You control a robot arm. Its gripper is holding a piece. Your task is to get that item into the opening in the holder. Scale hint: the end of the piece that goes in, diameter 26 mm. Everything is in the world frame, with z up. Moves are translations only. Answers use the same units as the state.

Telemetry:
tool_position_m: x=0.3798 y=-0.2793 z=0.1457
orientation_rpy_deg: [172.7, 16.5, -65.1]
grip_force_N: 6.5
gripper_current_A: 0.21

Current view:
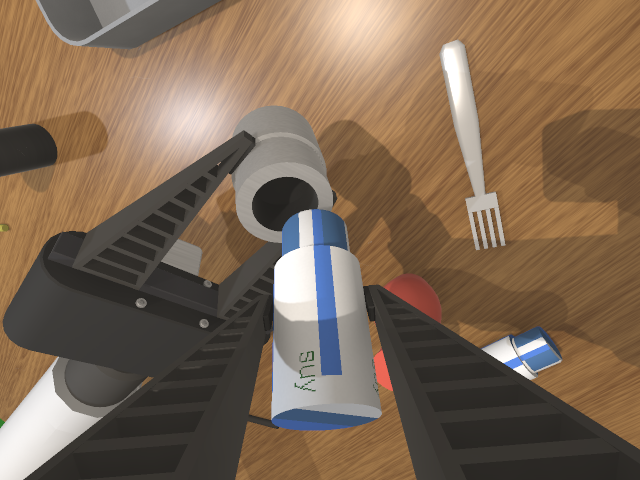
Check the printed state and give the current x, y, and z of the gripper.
x=0.3798 y=-0.2793 z=0.1457
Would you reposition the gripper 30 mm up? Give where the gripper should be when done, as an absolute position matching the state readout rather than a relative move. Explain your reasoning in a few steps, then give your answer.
Now at x=0.3798 y=-0.2793 z=0.1457
Move by x=0.0000 y=0.0000 z=0.0300
x: 0.3798 + 0.0000 = 0.3798
y: -0.2793 + 0.0000 = -0.2793
z: 0.1457 + 0.0300 = 0.1757
=> x=0.3798 y=-0.2793 z=0.1757
